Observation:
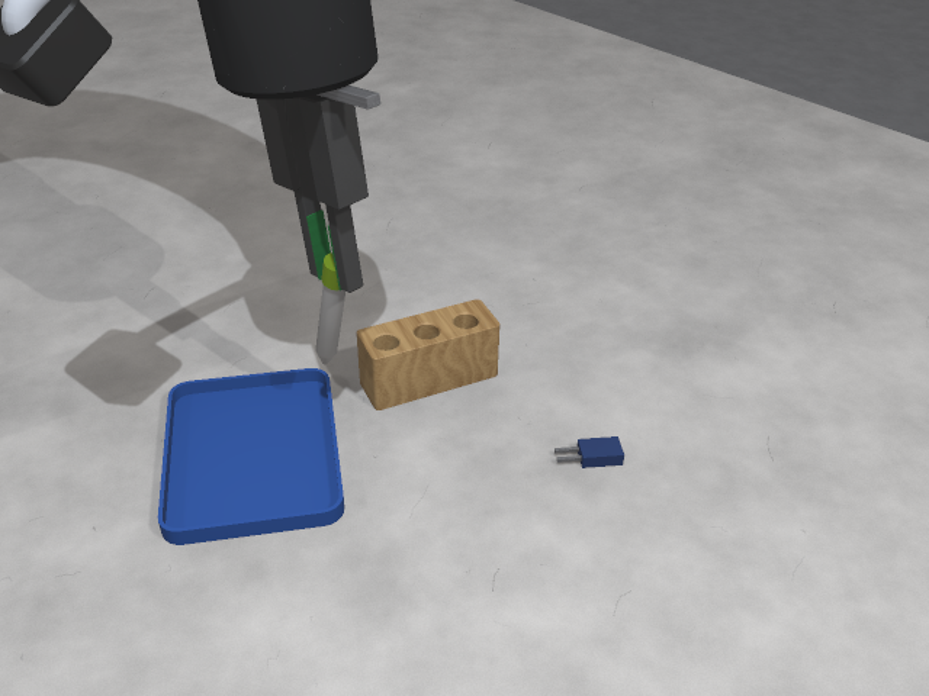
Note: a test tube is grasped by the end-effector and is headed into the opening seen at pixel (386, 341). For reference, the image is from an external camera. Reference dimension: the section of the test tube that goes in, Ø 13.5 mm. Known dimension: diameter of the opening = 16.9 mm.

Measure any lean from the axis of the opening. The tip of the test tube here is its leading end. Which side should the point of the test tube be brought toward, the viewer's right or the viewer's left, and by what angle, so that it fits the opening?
The viewer's right, 8.9°
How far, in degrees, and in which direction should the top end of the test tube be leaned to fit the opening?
8.9° to the left
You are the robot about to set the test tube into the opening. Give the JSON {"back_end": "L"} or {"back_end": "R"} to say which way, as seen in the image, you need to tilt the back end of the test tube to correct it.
{"back_end": "L"}
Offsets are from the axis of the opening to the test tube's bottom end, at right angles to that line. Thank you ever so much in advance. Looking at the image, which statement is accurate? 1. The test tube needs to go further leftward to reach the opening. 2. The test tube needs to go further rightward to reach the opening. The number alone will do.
2
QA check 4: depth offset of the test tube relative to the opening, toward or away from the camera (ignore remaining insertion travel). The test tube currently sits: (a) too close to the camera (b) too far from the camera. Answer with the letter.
a
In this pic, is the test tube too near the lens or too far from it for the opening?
Too near
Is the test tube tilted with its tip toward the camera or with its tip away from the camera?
It's tilted 10.5° with its tip away from the camera.
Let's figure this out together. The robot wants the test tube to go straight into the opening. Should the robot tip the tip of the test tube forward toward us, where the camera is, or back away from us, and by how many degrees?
Forward toward us, 10.5 degrees.
